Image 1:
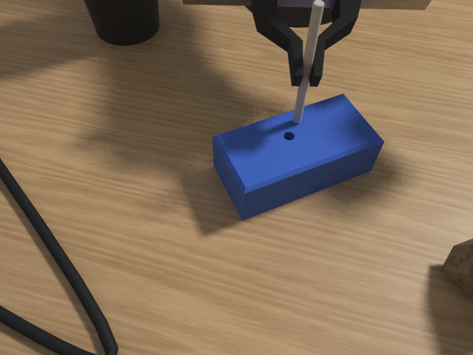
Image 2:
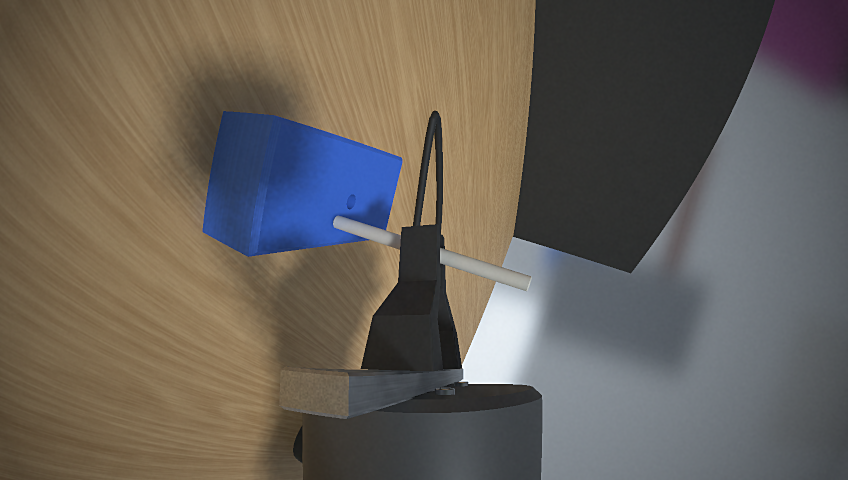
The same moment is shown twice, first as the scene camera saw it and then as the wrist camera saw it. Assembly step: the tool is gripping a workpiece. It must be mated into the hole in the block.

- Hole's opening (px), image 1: (289, 136)
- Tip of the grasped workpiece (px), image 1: (296, 120)
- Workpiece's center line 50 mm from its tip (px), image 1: (310, 45)
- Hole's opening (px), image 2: (351, 201)
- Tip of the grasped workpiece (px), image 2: (336, 221)
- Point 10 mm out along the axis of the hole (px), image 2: (372, 208)
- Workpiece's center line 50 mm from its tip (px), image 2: (465, 263)
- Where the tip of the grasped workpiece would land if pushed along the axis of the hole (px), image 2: (333, 220)
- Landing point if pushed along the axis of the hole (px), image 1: (296, 121)
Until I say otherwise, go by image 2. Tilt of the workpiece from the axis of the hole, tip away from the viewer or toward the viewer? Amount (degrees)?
0°
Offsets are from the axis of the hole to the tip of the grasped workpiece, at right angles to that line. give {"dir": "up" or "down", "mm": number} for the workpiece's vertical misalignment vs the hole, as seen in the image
{"dir": "down", "mm": 9}
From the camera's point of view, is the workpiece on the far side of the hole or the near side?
The near side
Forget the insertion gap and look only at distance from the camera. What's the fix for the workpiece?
Move it away from the camera.
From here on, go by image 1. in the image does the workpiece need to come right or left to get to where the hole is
left
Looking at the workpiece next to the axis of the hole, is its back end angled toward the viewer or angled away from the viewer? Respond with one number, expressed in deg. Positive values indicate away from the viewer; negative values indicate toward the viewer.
0
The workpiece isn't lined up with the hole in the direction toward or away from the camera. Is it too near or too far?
Too far
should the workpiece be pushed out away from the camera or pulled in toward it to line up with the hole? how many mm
pulled in toward the camera, 11 mm
